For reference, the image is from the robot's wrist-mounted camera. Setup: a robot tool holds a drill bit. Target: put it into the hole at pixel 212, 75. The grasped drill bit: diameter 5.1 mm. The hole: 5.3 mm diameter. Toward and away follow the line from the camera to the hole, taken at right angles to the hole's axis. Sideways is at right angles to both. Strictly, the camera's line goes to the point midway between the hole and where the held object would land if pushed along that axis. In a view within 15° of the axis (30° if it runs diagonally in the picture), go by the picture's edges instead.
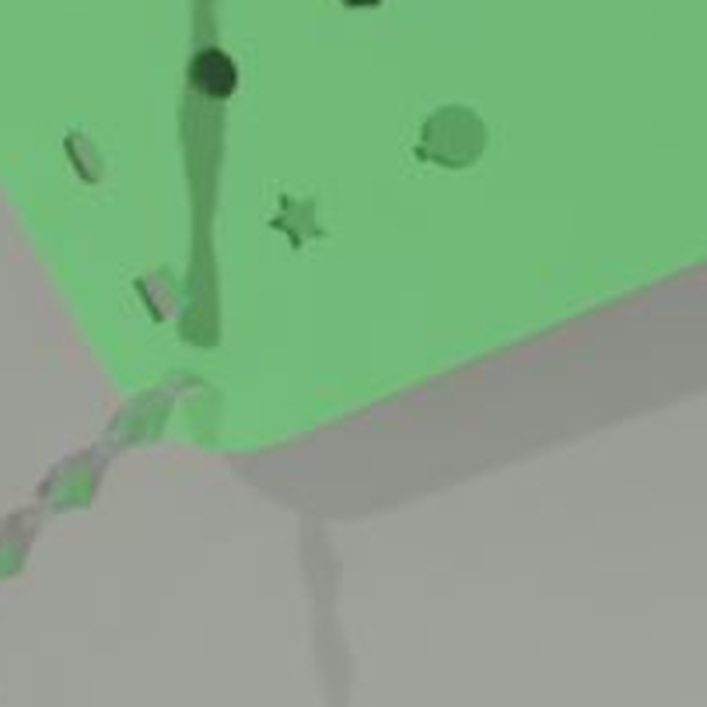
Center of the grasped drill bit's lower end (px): (187, 379)
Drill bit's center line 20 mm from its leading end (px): (88, 471)
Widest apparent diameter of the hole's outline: 53 px
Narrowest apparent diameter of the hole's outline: 47 px
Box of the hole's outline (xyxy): [188, 49, 236, 101]
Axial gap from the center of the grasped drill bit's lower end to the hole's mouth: 2 mm
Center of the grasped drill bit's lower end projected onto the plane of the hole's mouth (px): (197, 373)
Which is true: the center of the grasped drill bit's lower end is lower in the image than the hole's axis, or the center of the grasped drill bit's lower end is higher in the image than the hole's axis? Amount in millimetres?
26 mm lower
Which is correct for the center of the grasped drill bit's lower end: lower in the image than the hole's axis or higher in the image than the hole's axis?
Lower
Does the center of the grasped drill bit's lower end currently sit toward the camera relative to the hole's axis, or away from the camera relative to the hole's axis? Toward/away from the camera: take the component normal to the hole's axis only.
Away
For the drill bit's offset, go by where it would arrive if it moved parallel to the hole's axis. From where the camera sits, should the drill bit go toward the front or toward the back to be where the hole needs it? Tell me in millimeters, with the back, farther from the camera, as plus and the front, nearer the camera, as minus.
-19 mm
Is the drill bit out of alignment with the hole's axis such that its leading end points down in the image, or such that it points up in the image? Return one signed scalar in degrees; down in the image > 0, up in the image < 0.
-6
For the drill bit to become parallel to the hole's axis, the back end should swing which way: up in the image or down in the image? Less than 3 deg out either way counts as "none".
Up
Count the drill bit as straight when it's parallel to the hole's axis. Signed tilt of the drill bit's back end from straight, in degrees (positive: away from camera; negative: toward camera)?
+5°
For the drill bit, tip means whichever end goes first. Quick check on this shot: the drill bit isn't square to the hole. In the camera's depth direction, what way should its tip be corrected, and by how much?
Away from the camera, 5°
